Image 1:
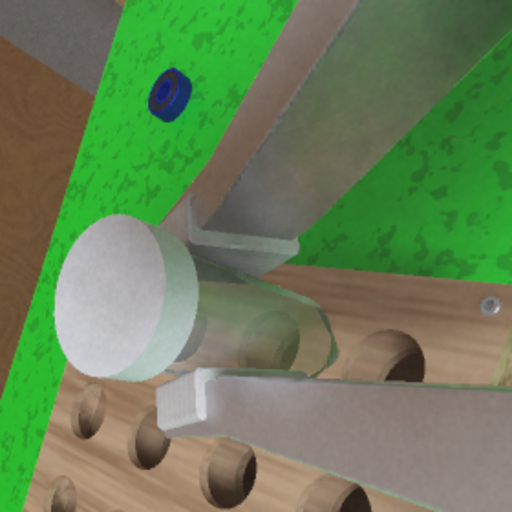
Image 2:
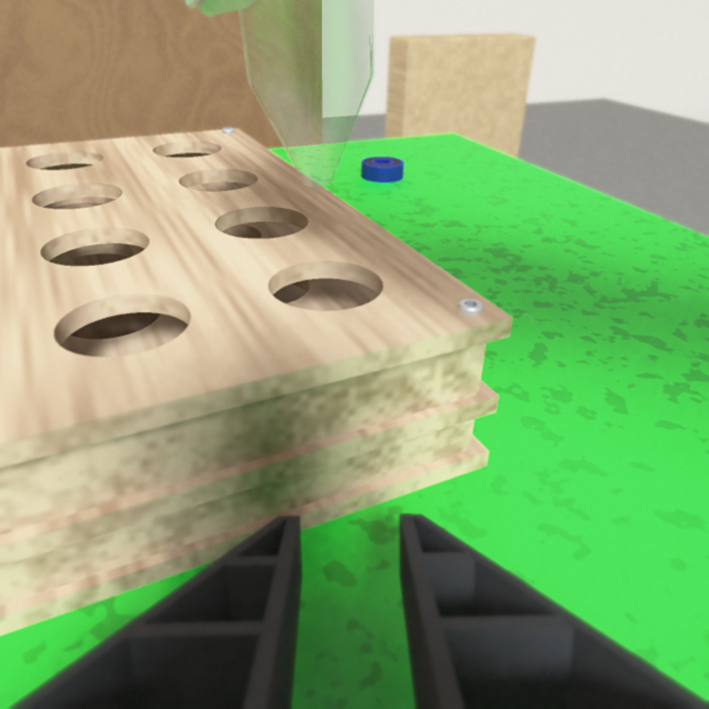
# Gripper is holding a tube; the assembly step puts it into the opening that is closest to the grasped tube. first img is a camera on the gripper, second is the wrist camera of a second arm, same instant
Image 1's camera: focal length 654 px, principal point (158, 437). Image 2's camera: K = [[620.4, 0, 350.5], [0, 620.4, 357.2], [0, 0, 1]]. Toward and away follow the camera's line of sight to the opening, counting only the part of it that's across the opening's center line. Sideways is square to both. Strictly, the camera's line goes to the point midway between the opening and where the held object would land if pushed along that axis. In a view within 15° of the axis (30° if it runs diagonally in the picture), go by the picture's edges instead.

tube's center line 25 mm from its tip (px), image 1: (270, 338)
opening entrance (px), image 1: (380, 373)
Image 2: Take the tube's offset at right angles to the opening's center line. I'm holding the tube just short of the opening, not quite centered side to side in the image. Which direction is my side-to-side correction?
Rightward.
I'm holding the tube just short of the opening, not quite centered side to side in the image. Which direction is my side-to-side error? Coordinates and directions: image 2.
Leftward.
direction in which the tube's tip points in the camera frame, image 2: [0.03, 0.75, 0.66]
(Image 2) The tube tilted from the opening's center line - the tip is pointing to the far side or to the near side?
far side
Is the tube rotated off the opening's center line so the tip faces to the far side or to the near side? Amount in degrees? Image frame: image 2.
8.6° to the far side
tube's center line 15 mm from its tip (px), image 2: (312, 97)
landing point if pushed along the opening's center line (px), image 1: (371, 373)
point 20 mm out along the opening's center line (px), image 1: (337, 353)
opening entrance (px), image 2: (325, 284)
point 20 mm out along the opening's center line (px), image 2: (325, 183)
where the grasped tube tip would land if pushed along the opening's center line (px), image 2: (318, 279)
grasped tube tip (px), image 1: (329, 354)
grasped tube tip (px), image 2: (317, 181)
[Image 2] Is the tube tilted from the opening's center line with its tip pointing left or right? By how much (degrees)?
2.9° right
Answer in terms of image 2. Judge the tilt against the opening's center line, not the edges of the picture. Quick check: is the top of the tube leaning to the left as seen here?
Yes.
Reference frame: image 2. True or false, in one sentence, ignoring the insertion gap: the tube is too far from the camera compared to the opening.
True, it is too far from the camera.
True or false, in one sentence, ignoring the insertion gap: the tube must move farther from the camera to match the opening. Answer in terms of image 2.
False, it must not move farther from the camera.
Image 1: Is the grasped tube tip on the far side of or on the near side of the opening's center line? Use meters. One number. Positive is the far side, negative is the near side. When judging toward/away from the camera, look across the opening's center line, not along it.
+0.0024
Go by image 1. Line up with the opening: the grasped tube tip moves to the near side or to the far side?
near side
